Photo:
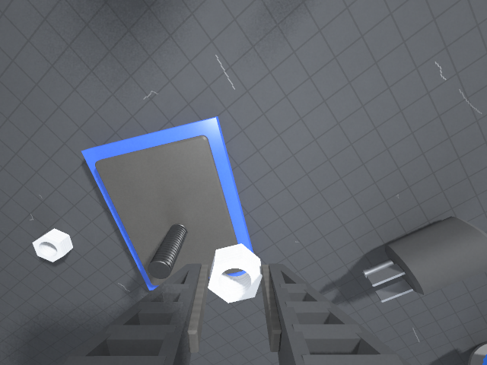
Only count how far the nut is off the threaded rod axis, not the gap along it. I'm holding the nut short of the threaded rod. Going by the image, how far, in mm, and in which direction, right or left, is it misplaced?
27.3 mm, right
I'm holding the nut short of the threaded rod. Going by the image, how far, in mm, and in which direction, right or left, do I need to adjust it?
27.3 mm, left
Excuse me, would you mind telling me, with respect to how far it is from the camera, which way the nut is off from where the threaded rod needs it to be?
Too near the camera
